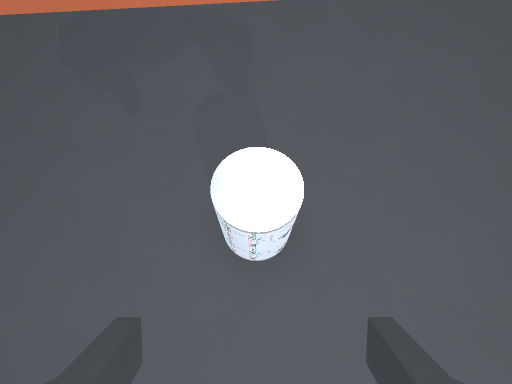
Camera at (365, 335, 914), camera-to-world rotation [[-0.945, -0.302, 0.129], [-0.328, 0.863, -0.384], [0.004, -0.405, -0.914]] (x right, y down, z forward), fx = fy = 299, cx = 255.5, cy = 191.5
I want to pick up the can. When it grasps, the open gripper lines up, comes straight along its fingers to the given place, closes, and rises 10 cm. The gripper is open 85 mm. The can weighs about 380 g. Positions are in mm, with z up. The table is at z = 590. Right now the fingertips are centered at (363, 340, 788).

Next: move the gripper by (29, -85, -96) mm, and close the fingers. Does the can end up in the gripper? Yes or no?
Yes

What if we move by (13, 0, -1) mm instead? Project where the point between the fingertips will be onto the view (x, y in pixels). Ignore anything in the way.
(223, 328)

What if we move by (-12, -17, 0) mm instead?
(298, 307)

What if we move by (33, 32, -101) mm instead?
(192, 365)

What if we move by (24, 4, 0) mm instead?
(191, 328)

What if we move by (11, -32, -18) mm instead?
(255, 260)

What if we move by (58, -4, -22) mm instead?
(141, 284)

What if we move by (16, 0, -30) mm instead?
(223, 325)
